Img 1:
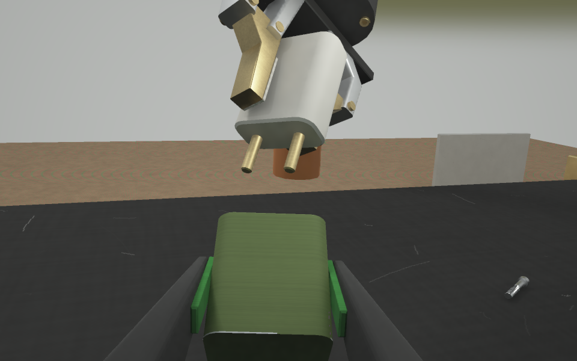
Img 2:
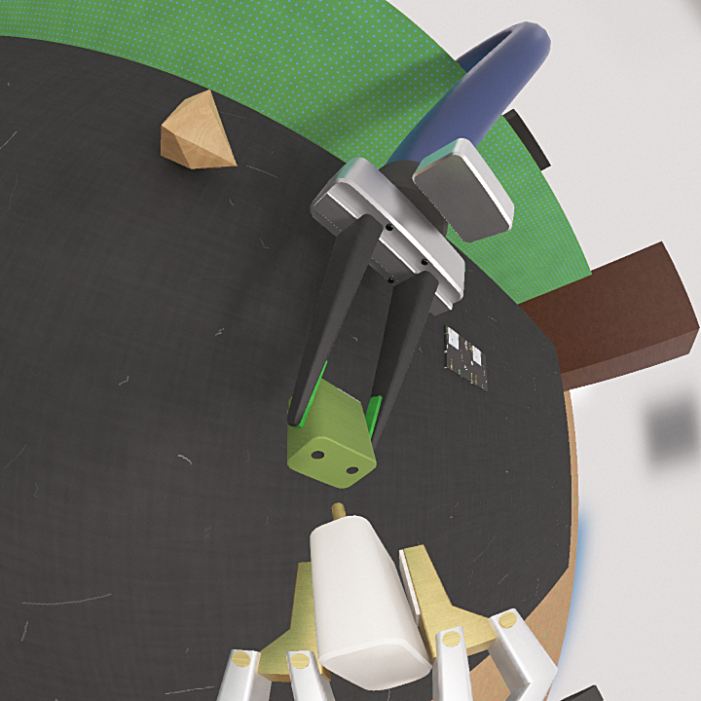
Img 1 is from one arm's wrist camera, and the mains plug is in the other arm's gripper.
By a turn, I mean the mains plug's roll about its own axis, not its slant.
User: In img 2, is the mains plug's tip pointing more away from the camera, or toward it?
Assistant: Away
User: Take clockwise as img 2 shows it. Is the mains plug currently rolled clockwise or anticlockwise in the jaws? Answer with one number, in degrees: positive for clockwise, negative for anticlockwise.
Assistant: -16
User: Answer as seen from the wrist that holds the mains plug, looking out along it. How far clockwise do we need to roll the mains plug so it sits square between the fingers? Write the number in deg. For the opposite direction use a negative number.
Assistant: 16
